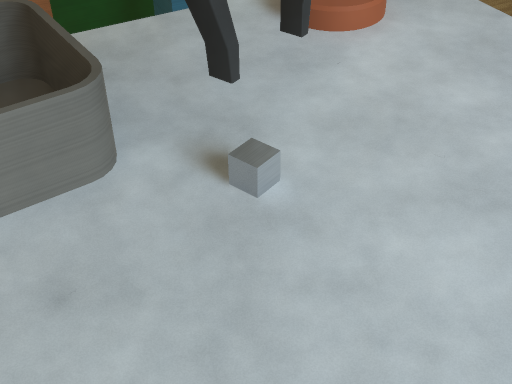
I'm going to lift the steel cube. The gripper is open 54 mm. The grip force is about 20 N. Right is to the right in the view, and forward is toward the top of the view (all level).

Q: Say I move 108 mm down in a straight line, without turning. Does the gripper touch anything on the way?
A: Yes.
